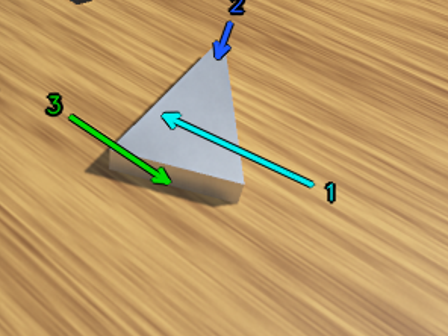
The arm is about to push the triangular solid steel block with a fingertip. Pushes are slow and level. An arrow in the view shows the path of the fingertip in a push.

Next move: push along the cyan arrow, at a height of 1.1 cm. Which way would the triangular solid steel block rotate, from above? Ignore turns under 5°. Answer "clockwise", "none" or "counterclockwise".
clockwise
